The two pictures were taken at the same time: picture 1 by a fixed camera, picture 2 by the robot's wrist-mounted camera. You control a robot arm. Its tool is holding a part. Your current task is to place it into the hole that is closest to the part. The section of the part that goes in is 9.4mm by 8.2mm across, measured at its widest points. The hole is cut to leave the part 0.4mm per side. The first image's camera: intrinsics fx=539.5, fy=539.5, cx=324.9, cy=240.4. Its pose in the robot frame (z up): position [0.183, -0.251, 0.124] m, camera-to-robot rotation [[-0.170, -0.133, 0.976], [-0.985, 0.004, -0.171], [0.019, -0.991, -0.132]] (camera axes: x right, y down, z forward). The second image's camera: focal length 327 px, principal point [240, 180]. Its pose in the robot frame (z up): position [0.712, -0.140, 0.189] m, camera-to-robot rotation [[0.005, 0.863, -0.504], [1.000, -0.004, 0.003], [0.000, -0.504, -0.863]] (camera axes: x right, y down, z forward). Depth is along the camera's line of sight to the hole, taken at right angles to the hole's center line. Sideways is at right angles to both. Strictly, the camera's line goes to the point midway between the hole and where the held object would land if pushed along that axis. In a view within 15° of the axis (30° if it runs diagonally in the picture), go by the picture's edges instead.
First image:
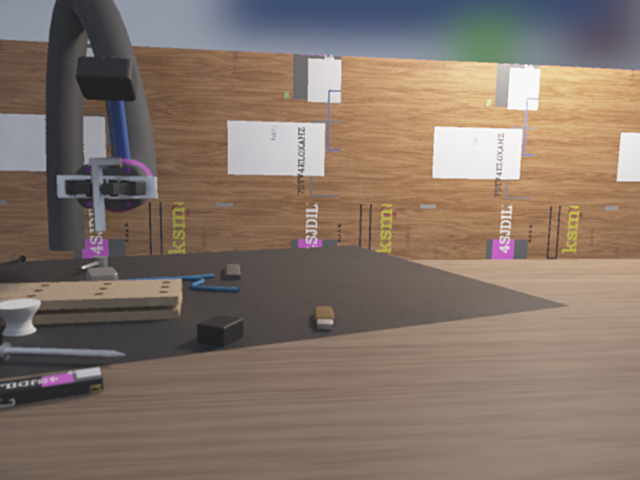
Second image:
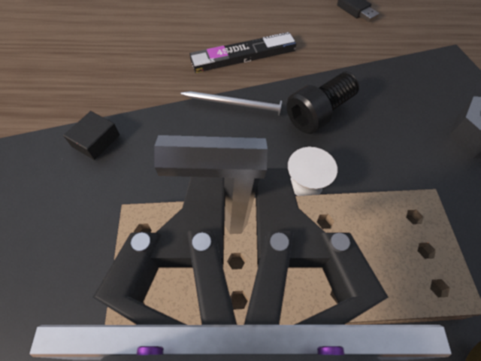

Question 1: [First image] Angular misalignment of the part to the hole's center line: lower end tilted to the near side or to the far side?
Near side

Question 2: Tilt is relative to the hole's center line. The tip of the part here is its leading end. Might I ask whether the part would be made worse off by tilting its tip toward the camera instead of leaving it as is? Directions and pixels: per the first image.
Yes

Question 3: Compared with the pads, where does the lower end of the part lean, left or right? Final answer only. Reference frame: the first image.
Right

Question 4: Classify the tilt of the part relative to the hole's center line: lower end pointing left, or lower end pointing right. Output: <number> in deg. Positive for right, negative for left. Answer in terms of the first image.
1

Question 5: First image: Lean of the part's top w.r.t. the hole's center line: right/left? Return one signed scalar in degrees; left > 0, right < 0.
1
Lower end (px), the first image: [99, 231]
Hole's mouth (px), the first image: [102, 288]
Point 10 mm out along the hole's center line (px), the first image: [101, 277]
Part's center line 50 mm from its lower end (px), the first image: [96, 172]
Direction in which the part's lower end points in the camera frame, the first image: [0.05, 1.00, 0.02]
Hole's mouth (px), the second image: [236, 261]
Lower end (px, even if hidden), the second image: [235, 224]
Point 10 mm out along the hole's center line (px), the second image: [236, 255]
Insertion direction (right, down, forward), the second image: [0.00, 0.50, 0.86]
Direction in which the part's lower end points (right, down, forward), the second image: [-0.05, 0.39, 0.92]
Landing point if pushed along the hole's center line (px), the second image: [236, 260]
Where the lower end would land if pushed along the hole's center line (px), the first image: [102, 288]
